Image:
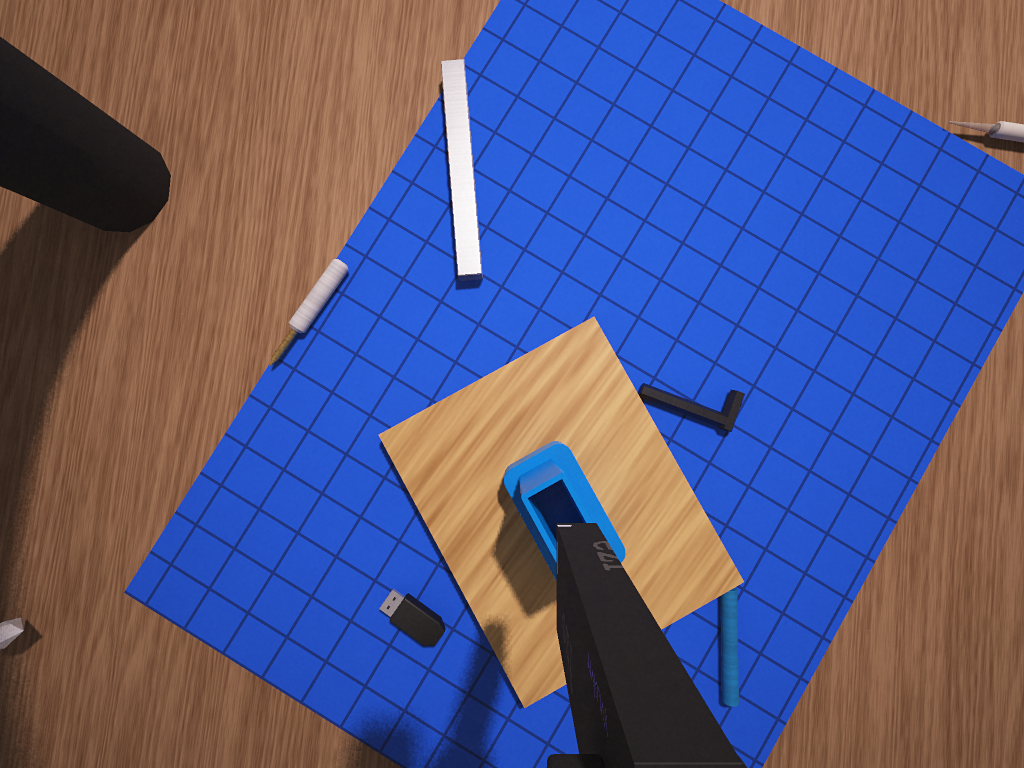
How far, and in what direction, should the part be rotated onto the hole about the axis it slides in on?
29 degrees counterclockwise

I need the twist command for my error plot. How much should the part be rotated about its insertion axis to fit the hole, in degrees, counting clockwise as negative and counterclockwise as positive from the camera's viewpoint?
29°

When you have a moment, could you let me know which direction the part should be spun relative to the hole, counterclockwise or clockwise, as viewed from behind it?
Counterclockwise

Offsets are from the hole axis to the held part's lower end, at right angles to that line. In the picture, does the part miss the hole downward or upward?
It misses upward in the picture.

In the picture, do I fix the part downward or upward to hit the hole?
Fix it downward in the picture.

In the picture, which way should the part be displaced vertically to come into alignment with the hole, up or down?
Down

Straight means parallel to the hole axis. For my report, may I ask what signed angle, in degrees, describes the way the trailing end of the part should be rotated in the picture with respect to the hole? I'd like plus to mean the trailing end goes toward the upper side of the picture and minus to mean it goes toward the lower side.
+3°

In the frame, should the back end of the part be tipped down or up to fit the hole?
up

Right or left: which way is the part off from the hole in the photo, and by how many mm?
Left, 5 mm
